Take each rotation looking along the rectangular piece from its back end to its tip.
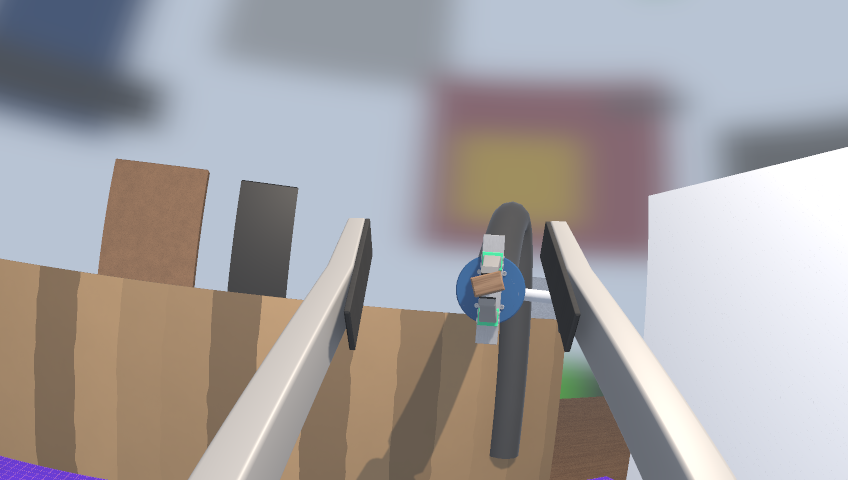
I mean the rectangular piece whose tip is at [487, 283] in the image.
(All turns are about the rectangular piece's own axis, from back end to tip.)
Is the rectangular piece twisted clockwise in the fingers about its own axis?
yes
